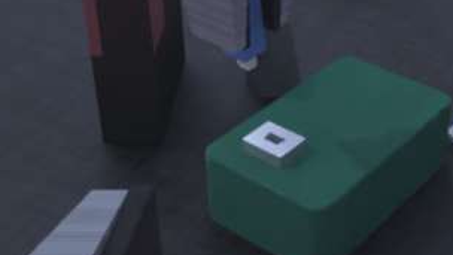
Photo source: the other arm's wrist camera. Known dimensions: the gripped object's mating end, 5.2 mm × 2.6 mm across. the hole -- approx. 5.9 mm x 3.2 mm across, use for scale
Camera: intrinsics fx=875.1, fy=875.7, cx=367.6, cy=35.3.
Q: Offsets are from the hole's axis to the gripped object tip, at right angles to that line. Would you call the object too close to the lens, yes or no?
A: No
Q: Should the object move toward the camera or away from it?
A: toward
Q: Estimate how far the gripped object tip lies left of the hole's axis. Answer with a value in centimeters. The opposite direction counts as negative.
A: 0.65
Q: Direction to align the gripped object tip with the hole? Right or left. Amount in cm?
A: 0.65 cm right
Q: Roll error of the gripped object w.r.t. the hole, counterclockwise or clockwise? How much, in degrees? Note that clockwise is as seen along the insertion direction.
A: Can't tell exactly from this view: somewhere between 29 degrees clockwise and 2 degrees counterclockwise. I'd look again from closer, or from another side.
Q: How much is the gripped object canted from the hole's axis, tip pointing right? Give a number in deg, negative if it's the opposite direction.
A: 4
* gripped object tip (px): (247, 66)
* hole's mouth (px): (274, 138)
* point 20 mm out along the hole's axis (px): (272, 75)
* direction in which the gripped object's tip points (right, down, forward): [0.03, 0.83, 0.55]
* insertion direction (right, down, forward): [-0.03, 0.87, 0.49]
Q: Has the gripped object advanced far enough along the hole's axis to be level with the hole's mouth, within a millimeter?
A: no
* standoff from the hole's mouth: 1.88 cm
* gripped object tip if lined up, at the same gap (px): (272, 79)
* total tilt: 6 degrees
